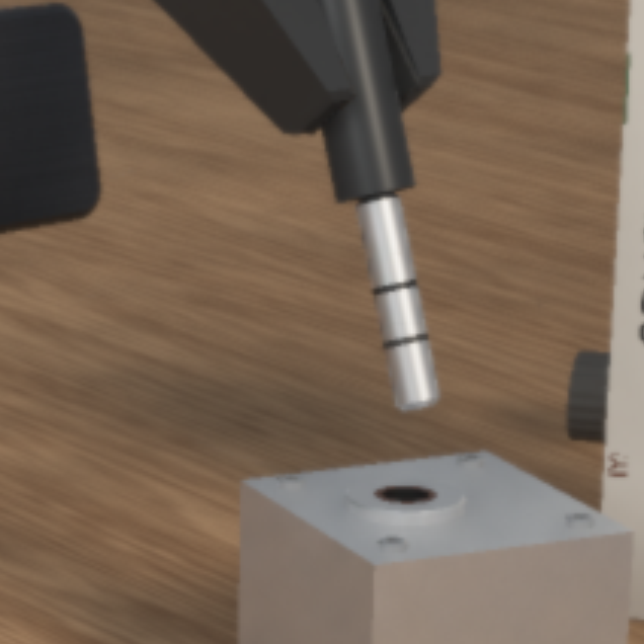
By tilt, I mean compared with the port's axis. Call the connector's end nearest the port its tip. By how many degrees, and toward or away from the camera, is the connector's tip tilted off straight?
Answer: 14 degrees, toward the camera.

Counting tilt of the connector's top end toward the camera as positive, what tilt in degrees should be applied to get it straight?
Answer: 14°

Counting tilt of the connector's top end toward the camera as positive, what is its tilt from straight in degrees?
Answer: -14°

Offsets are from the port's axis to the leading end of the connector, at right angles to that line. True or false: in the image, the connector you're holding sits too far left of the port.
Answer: False

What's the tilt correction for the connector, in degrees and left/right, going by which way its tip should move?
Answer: 13° left
